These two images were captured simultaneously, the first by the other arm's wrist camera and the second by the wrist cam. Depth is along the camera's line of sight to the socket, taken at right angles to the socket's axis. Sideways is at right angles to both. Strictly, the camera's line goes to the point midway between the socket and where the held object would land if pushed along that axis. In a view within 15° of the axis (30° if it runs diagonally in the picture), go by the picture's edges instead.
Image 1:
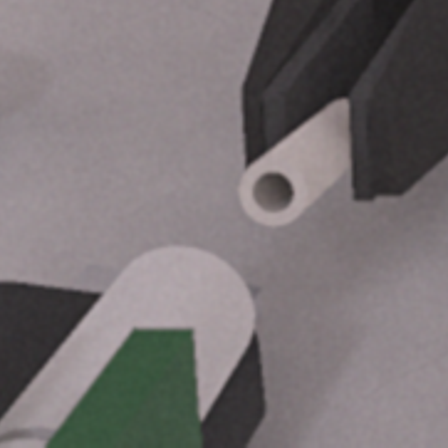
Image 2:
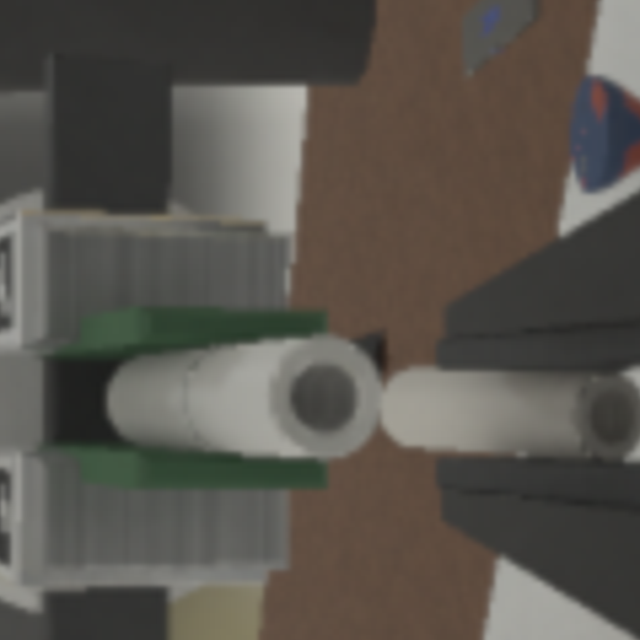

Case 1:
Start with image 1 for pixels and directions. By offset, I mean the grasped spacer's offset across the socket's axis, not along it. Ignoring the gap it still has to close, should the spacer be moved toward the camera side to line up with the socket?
No
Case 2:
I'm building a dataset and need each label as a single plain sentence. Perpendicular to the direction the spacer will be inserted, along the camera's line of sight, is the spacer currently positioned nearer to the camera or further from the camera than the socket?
It is positioned nearer to the camera.
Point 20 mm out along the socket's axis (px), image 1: [257, 206]
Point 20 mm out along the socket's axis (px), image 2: [414, 396]
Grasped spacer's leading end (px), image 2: [413, 407]
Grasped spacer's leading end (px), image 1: [273, 192]
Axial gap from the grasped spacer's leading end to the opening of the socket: 21.6 mm
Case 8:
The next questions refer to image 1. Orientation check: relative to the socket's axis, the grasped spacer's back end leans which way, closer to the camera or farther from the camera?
Farther
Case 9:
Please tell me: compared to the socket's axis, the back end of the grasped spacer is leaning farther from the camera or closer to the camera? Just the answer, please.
Farther
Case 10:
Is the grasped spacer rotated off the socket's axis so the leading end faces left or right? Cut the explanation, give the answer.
Left
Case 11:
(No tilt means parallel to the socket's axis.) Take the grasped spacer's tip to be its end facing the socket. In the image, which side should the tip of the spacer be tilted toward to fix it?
Right
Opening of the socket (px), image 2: [327, 397]
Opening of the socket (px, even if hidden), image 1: [184, 310]
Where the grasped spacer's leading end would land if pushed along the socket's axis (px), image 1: [196, 301]
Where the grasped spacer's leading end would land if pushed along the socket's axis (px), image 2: [319, 408]
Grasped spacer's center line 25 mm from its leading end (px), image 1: [346, 129]
